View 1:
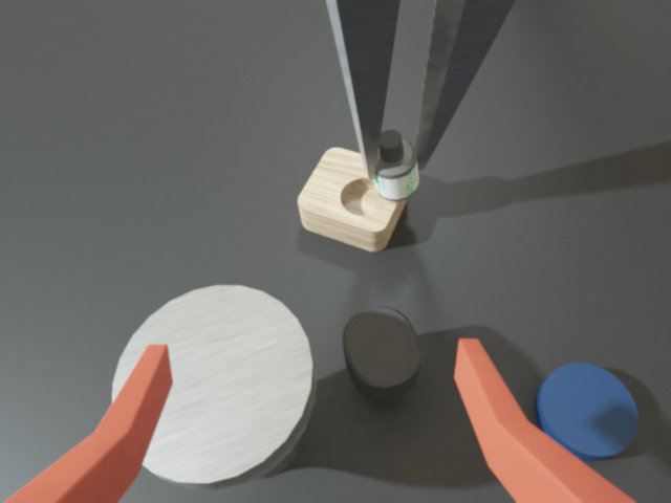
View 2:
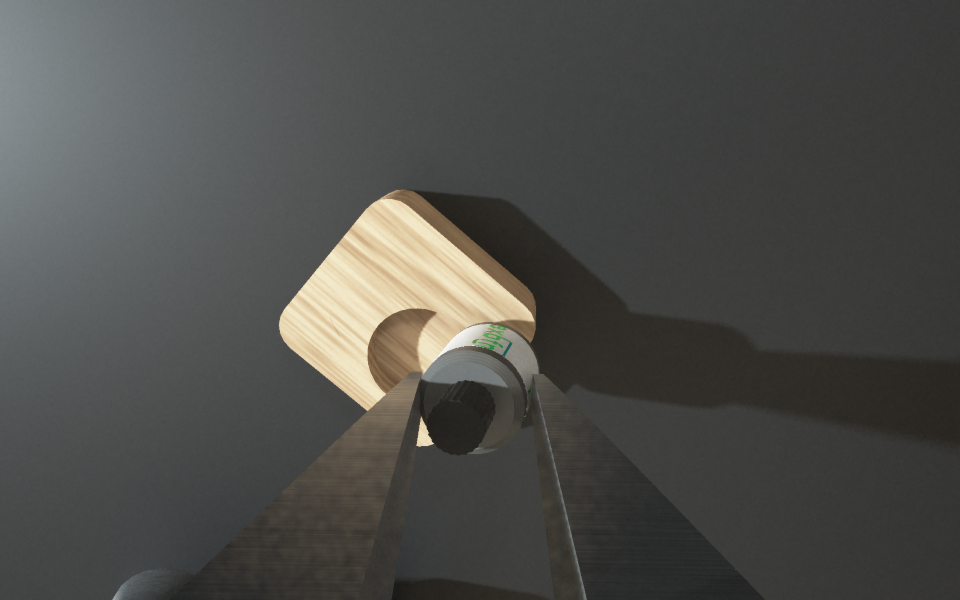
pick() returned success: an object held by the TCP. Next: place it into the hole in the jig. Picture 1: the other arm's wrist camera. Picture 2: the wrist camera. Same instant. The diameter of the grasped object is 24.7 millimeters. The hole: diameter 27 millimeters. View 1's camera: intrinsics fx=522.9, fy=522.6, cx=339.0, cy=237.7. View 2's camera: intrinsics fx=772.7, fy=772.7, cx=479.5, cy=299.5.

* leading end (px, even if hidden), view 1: (397, 185)
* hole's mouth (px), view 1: (363, 196)
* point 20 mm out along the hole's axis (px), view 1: (363, 173)
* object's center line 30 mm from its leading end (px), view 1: (391, 150)
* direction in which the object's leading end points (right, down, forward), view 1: [0.19, 0.51, 0.84]
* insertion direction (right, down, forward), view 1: [0.06, 0.55, 0.84]
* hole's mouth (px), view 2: (418, 358)
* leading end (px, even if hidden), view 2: (493, 366)
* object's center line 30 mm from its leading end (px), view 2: (465, 410)
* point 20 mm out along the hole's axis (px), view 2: (405, 385)
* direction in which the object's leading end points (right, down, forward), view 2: [0.21, -0.24, 0.95]
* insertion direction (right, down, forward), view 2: [0.08, -0.25, 0.96]
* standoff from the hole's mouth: 2.8 mm
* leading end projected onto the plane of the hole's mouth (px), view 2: (493, 362)
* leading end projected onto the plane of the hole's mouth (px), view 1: (397, 188)
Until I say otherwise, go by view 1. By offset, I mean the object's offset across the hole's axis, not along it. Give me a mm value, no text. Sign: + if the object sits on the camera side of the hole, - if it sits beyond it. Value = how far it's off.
-5.8
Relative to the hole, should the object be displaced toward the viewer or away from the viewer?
Toward the viewer
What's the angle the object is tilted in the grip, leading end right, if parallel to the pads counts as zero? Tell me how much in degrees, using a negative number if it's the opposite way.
12
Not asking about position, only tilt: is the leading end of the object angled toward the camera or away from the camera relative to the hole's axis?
away
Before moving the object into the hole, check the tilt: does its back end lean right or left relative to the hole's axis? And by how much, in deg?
left, 8°
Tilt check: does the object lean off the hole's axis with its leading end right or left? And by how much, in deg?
right, 8°
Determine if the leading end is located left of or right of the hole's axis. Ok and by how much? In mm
right, 18.8 mm
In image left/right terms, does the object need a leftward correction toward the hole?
Yes
